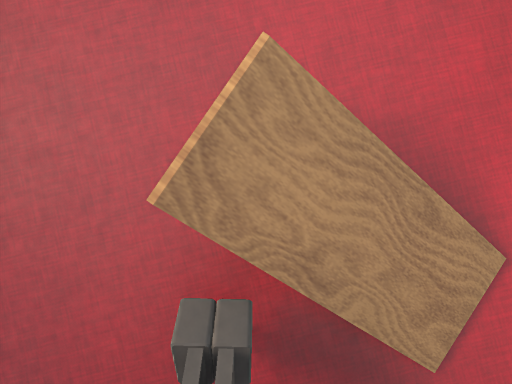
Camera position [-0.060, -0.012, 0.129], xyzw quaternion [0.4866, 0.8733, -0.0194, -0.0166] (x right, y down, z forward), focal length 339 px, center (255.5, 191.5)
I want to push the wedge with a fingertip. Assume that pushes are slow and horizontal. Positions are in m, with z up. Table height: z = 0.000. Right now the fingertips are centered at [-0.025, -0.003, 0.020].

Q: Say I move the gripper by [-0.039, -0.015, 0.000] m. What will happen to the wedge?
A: It slides, and turns clockwise by about 25° (seen from above).
